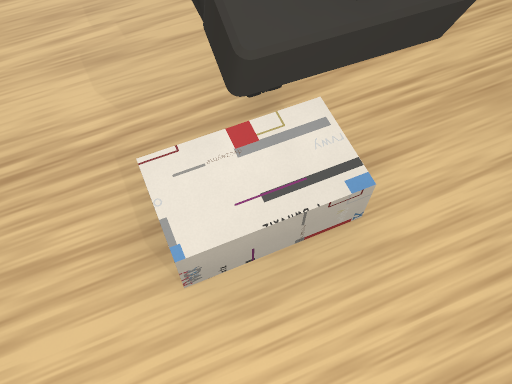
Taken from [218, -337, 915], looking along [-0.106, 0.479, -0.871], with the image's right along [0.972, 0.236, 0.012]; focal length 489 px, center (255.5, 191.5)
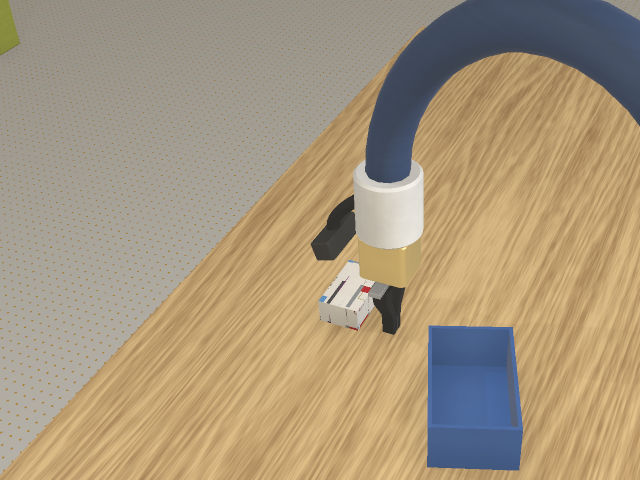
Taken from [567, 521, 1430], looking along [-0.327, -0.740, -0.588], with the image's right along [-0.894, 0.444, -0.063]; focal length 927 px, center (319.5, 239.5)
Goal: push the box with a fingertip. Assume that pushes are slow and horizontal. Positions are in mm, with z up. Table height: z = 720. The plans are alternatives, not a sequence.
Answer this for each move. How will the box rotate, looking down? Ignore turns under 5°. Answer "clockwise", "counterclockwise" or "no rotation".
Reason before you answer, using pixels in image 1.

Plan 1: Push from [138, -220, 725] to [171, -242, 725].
Center of mass: [254, 189]
Path: [146, 144] to [200, 200]
Looking along the push, its line passes 17 mm right of the center of mass.
Pushing on the right turns it counterclockwise.
Answer: counterclockwise

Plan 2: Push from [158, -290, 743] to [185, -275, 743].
Center of mass: [254, 189]
Path: [122, 280] to [204, 259]
Looking along the push, its line passes 29 mm right of the center of mass.
Pushing on the right turns it counterclockwise.
Answer: counterclockwise

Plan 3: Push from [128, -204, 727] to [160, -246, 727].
Center of mass: [254, 189]
Path: [136, 110] to [172, 200]
Looking along the push, its line passes 34 mm right of the center of mass.
Pushing on the right turns it counterclockwise.
Answer: counterclockwise

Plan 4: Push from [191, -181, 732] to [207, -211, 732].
Center of mass: [254, 189]
Path: [274, 93] to [294, 150]
Looking along the push, its line passes 23 mm left of the center of mass.
Pushing on the left turns it clockwise.
Answer: clockwise

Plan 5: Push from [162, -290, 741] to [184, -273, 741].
Center of mass: [254, 189]
Path: [133, 283] to [203, 256]
Looking along the push, its line passes 23 mm right of the center of mass.
Pushing on the right turns it counterclockwise.
Answer: counterclockwise

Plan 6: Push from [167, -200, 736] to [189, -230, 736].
Center of mass: [254, 189]
Path: [215, 107] to [246, 171]
The line of the push goes through the center of mass.
That leaves almost no lever to turn it.
Answer: no rotation
